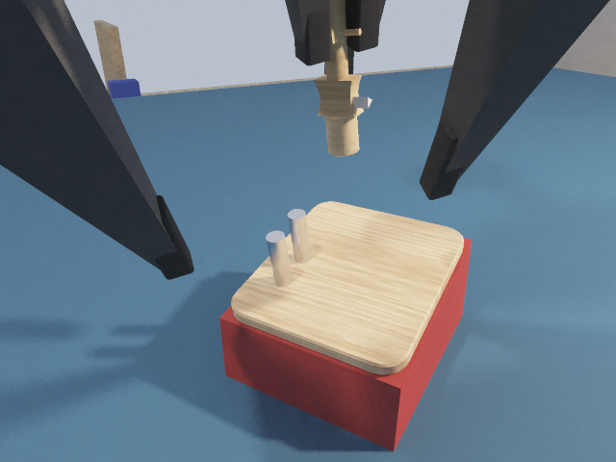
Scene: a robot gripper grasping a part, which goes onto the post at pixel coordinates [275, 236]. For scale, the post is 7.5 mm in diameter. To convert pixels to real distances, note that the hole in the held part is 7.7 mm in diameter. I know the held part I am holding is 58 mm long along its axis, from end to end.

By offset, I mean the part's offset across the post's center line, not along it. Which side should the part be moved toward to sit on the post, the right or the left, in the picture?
left
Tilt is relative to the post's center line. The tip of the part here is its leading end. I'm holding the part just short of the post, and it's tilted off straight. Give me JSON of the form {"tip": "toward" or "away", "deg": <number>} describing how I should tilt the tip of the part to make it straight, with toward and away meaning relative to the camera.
{"tip": "away", "deg": 7}
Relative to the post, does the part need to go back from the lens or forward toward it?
Forward toward the lens, 12.4 mm.
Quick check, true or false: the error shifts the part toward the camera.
False
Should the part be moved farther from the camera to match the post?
No
